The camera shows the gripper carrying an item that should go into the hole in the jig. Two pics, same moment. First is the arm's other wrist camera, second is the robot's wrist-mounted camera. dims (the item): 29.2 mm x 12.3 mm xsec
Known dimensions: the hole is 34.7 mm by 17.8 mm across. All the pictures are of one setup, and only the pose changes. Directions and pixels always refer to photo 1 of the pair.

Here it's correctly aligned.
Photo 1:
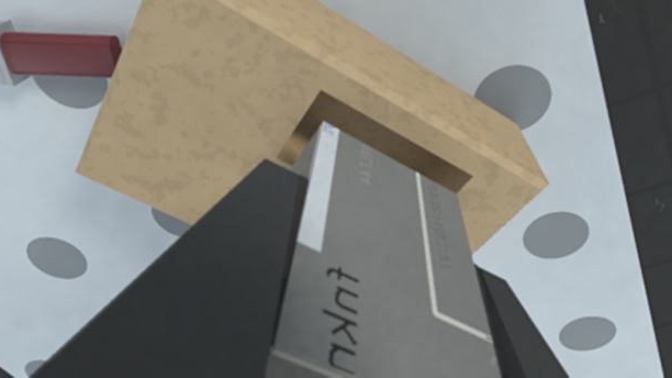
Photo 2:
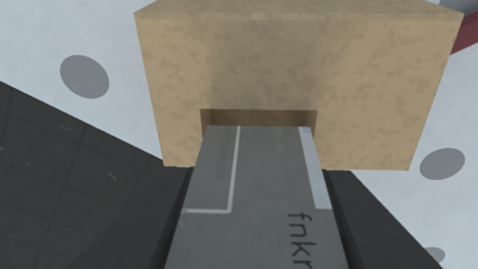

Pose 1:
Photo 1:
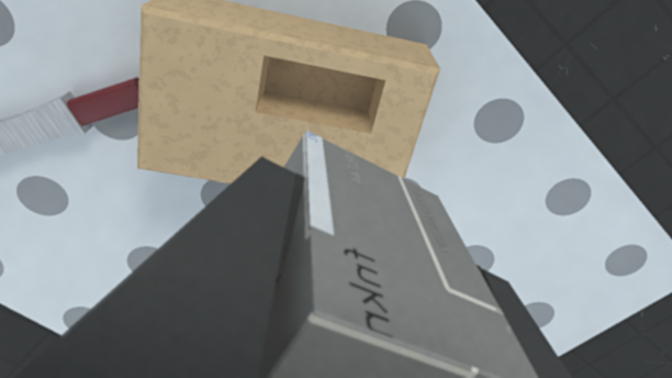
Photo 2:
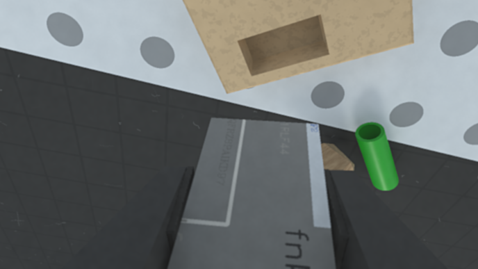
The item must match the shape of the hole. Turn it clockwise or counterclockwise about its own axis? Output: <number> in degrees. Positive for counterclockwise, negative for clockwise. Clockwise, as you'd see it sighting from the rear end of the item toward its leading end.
+19.2

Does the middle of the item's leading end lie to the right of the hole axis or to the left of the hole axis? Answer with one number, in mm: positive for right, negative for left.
+9.5

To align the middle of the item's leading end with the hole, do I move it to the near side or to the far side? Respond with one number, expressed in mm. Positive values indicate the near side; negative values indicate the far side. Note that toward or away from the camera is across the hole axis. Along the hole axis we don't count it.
-2.3

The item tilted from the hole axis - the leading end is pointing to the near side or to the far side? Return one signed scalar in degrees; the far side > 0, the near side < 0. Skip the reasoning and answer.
+5.1

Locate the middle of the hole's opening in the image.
[319, 96]

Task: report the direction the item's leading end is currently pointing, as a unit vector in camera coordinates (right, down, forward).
[-0.14, -0.34, 0.93]

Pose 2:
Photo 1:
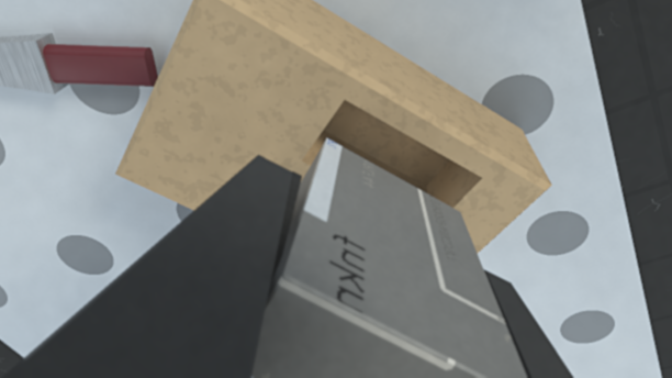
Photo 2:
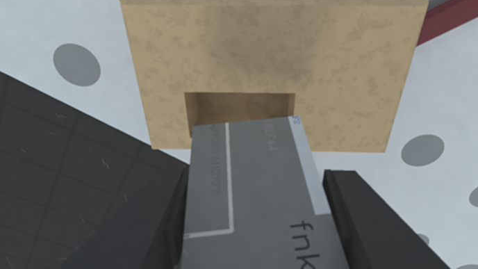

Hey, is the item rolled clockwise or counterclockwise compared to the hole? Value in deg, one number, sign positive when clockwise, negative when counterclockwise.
-2.6

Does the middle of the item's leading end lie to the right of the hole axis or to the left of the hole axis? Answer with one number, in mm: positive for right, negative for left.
-3.0

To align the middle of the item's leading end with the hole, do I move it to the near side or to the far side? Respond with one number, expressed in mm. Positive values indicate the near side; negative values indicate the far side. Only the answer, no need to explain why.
-0.9

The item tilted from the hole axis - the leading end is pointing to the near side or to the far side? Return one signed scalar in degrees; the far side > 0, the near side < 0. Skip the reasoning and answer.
+14.4

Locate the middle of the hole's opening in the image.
[392, 169]

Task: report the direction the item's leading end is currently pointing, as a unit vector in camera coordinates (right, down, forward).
[0.02, -0.24, 0.97]

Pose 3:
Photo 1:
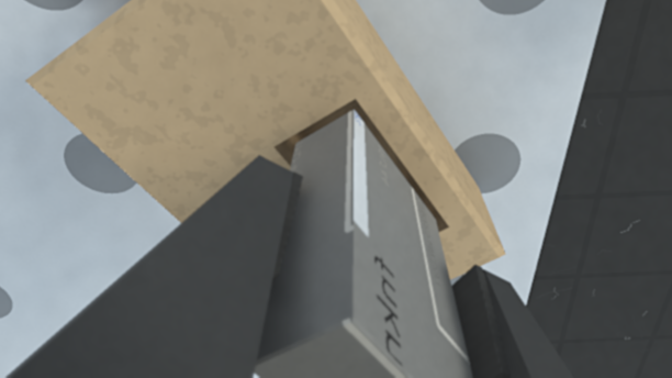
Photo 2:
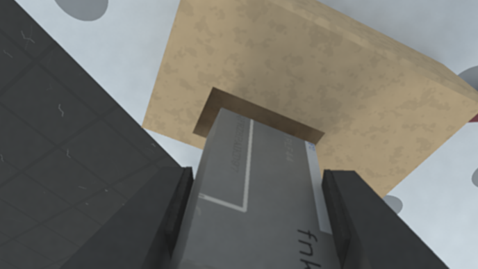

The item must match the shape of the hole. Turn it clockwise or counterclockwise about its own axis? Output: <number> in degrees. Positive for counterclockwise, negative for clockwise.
0.0

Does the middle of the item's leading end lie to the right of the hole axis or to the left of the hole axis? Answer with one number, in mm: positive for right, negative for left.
+0.6

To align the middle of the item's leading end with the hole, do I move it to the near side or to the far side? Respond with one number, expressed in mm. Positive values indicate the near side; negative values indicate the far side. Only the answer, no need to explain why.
-2.2

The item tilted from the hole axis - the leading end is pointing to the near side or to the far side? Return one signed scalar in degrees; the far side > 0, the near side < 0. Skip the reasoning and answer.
+0.1

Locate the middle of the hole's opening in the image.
[366, 189]

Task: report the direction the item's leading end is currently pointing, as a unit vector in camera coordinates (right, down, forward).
[-0.02, -0.44, 0.90]
